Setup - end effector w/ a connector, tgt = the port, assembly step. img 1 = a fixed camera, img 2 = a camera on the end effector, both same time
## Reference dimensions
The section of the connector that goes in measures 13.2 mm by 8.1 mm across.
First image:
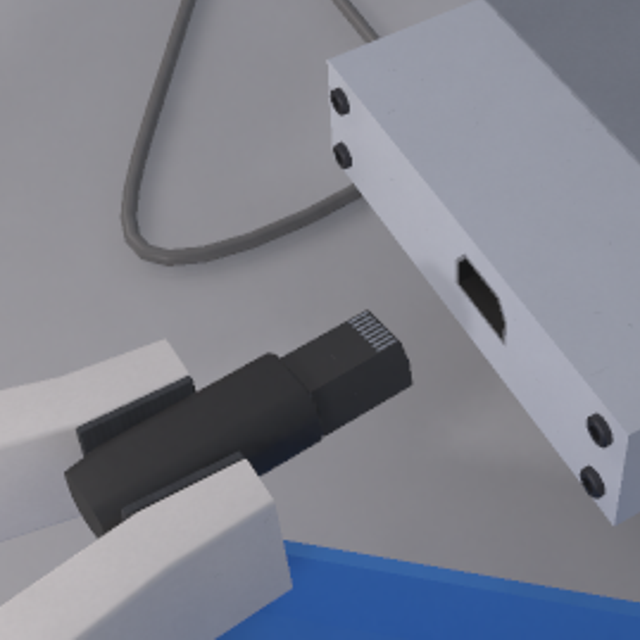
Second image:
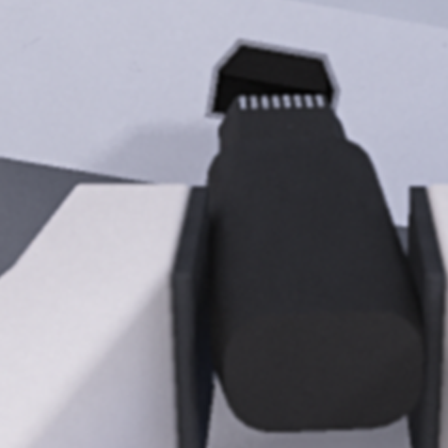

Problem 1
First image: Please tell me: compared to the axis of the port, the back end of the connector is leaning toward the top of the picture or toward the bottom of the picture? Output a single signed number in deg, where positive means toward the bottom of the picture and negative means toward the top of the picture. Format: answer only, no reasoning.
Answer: 4
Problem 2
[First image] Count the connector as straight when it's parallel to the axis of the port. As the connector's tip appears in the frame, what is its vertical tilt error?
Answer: Tip tilted up
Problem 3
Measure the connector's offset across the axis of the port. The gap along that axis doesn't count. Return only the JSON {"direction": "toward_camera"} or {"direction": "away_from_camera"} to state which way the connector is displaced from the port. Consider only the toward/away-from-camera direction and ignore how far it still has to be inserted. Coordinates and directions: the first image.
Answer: {"direction": "toward_camera"}
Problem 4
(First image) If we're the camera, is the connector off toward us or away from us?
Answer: toward us
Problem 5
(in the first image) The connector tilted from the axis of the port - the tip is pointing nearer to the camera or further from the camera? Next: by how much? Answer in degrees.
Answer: 3° further
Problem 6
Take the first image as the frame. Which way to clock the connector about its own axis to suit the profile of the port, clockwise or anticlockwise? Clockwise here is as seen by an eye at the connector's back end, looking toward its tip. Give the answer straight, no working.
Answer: Clockwise
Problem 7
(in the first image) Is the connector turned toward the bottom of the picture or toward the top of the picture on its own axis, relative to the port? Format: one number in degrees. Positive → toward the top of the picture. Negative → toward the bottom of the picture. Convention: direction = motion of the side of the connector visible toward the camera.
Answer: 10
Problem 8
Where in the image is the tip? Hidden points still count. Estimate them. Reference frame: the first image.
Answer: (387, 343)
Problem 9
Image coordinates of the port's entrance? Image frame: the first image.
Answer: (481, 294)
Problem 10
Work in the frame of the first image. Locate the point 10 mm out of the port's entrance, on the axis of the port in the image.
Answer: (428, 320)
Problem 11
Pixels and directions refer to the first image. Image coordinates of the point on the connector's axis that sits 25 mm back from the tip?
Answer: (251, 420)
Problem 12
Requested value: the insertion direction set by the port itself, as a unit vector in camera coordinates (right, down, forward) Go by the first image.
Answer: [0.86, -0.36, 0.37]
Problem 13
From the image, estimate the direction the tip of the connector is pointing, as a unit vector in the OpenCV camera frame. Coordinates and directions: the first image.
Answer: [0.81, -0.40, 0.42]
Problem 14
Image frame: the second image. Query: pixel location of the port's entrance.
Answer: (275, 87)
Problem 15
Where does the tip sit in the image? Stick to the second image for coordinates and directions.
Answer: (280, 132)
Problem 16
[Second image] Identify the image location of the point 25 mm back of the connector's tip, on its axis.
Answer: (296, 223)
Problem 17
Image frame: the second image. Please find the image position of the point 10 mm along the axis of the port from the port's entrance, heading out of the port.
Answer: (273, 113)
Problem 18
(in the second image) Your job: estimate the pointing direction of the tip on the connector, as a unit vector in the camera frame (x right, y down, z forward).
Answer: [-0.08, -0.41, 0.91]
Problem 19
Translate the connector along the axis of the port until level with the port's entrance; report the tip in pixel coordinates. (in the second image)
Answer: (283, 83)
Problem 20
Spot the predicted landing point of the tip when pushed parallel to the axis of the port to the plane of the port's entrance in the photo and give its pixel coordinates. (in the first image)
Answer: (484, 296)
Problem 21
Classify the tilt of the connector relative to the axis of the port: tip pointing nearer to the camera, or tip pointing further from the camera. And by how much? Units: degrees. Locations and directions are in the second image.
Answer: 0°
